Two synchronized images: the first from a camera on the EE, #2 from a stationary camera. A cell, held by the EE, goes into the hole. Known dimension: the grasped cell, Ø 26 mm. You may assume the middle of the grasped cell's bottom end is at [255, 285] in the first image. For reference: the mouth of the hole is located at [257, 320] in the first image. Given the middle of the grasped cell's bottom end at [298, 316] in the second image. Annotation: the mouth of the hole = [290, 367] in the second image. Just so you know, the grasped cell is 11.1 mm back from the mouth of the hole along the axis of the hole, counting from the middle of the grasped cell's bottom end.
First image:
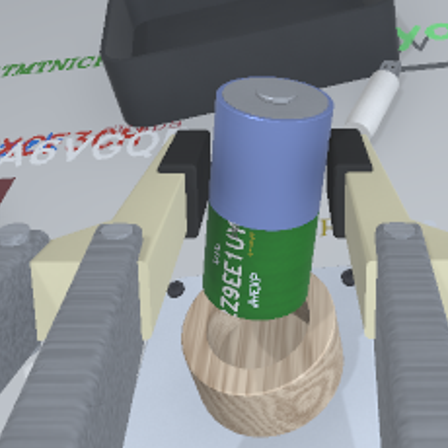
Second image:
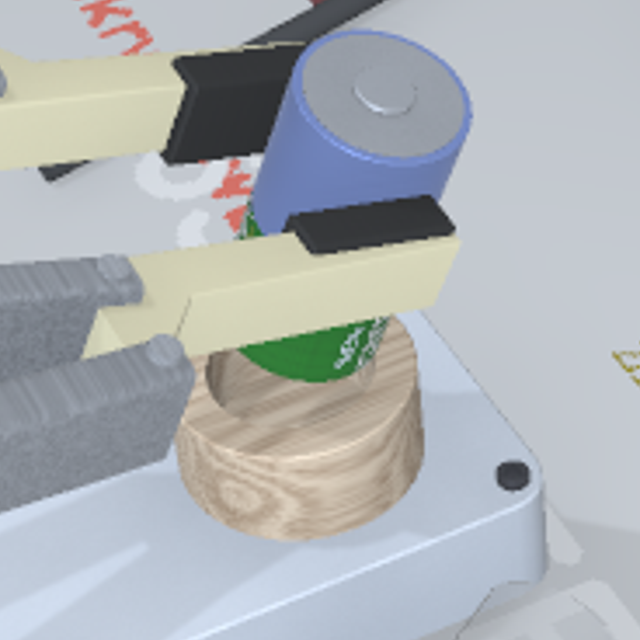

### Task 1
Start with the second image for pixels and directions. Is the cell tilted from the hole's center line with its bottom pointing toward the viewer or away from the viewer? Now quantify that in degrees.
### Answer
9 degrees away

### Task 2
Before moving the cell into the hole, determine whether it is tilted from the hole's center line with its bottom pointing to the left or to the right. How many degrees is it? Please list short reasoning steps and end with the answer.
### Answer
Bottom at [298, 316]
50 mm back along its center line: [383, 94]
If it were straight, that would be at [266, 60]
The difference has a component of 110.8 px to the right
At about 7.12 px/mm, that's 110.8 / 7.12 = 15.6 mm
Its top leans asin(15.6 / 50) = 18° that way, so its bottom points to the left
Final answer: 18 degrees left
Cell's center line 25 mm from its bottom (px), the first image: [265, 196]
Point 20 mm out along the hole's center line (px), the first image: [242, 267]
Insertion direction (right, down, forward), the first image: [0.16, 0.83, 0.54]
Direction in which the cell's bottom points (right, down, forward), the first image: [-0.11, 0.93, 0.34]
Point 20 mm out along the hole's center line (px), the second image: [277, 272]
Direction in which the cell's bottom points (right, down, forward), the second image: [-0.17, 0.68, 0.72]
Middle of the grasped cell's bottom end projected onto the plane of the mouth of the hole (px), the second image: [305, 368]
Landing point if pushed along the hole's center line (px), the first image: [263, 313]

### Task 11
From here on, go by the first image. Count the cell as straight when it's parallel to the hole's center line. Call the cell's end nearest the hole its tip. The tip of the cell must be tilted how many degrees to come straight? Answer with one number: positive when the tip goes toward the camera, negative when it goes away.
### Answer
-9°

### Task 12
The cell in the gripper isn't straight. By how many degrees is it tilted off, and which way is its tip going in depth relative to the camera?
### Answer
9°, tip toward the camera
